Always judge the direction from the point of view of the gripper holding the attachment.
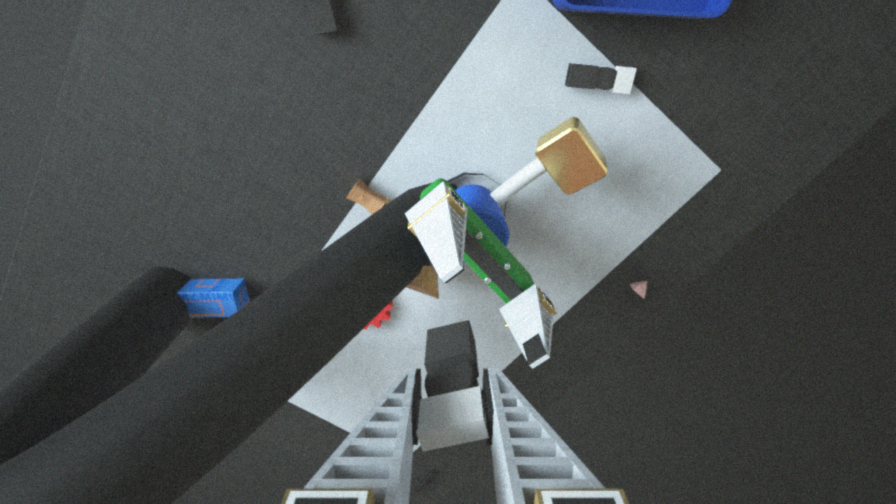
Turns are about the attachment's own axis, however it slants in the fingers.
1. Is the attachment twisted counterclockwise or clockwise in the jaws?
counterclockwise

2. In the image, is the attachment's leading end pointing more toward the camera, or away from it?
away
